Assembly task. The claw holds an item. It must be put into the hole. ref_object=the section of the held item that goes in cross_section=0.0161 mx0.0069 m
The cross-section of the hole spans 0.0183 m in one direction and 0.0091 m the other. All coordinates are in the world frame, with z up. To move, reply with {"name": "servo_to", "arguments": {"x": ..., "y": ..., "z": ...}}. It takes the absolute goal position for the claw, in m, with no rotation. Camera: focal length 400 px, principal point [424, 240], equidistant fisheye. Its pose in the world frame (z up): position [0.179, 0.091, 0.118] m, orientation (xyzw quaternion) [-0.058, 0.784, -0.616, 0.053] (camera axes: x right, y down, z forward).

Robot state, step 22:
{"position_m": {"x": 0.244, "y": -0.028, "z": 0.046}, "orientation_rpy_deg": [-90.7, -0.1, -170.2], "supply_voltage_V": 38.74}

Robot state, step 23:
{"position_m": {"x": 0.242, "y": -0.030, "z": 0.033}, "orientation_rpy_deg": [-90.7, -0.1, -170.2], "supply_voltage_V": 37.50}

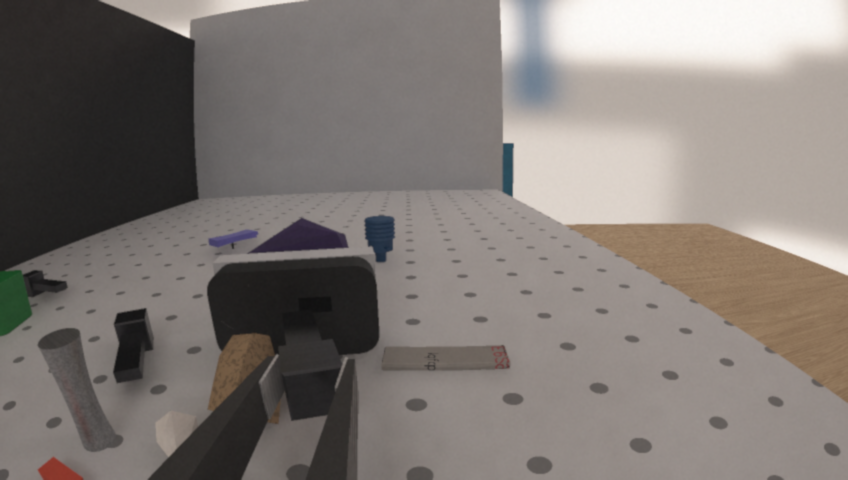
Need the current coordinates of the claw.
{"x": 0.242, "y": -0.030, "z": 0.033}
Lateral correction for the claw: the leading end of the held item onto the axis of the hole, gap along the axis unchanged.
{"name": "servo_to", "arguments": {"x": 0.234, "y": -0.033, "z": 0.035}}
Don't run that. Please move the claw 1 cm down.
{"name": "servo_to", "arguments": {"x": 0.242, "y": -0.030, "z": 0.023}}
